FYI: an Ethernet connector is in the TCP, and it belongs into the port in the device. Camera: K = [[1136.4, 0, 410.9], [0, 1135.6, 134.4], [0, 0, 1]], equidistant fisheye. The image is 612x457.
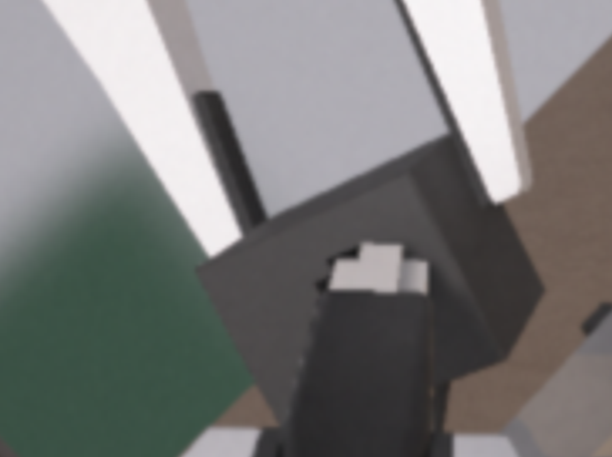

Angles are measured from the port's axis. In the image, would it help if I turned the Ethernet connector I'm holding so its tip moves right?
Yes
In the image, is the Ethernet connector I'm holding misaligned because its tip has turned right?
No
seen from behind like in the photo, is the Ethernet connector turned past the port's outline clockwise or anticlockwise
clockwise
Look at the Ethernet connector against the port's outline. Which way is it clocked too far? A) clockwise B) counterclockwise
A
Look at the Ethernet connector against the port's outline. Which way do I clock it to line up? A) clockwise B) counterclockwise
B
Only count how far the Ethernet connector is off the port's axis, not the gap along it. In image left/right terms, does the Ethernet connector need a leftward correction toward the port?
Yes
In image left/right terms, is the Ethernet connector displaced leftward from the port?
No
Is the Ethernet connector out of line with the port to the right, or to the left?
right
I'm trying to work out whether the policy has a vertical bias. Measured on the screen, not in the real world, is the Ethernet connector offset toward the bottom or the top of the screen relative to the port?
Top
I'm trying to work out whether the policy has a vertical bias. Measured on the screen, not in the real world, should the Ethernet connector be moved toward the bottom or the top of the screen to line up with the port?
Bottom
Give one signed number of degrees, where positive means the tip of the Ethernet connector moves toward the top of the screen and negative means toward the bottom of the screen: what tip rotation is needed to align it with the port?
-3
